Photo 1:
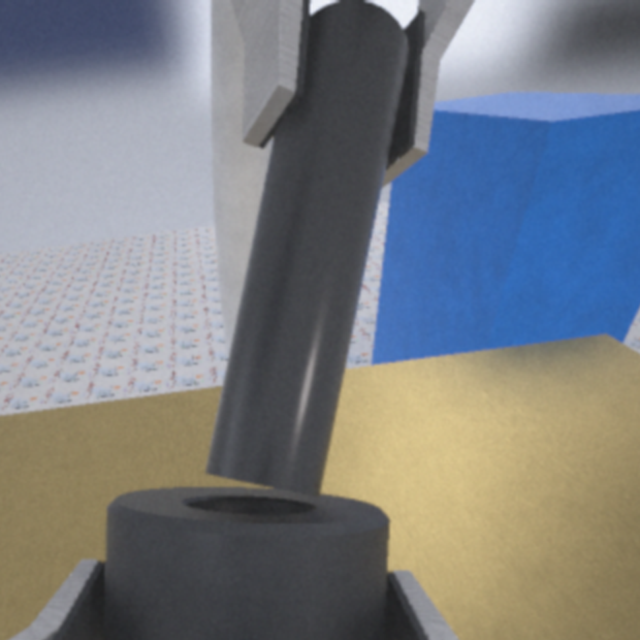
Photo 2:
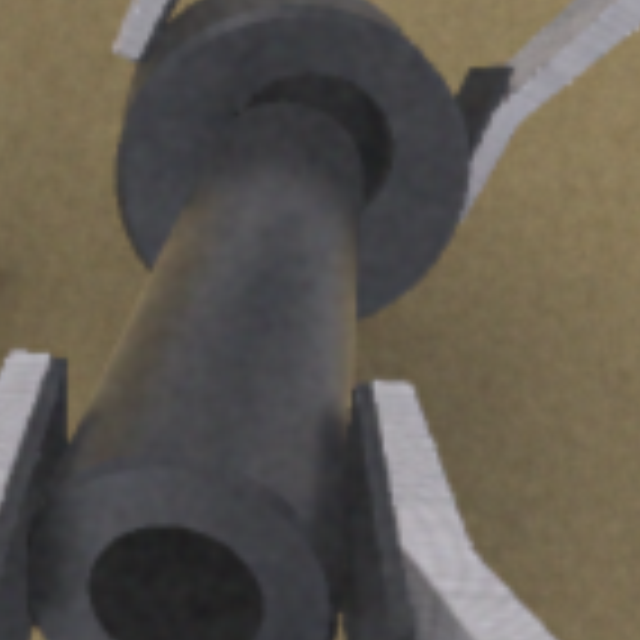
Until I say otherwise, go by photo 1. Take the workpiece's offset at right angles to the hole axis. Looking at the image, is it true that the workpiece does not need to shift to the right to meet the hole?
Yes
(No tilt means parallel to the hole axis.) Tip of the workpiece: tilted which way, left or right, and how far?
9° to the left
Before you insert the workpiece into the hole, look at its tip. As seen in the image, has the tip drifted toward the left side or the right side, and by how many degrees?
The left side, 9 degrees
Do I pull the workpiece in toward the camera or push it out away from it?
Pull it in toward the camera, 5.5 mm.
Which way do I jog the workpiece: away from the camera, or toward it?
toward
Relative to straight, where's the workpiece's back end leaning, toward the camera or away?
It's leaning away from the camera.
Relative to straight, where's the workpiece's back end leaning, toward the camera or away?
It's leaning away from the camera.
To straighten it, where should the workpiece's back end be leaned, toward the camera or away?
It should be leaned toward the camera.
